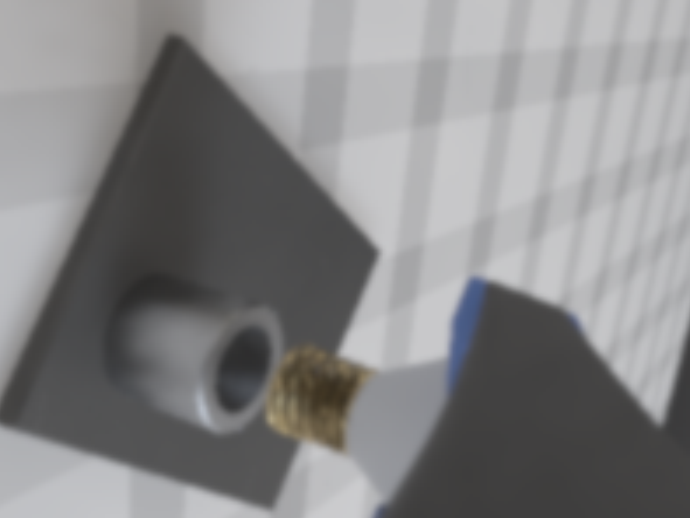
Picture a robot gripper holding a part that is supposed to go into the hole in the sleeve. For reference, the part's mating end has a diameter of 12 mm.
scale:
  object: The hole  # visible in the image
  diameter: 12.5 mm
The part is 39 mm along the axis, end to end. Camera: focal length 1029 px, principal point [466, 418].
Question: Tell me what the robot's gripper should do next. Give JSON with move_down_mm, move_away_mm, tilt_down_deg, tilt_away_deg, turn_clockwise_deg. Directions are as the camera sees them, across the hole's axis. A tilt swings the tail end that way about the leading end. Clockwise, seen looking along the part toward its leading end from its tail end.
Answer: {"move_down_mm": 0.0, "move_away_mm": 0.0, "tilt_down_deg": 0, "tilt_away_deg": 0, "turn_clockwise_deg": 0}
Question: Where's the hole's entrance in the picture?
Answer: [244, 369]
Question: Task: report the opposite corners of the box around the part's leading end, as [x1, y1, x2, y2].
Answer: [265, 344, 316, 429]
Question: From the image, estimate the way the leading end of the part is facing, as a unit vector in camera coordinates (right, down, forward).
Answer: [-0.89, -0.31, 0.33]
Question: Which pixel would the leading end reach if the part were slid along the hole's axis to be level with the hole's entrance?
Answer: [244, 370]
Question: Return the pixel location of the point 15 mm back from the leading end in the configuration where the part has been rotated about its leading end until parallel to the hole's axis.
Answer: [392, 423]
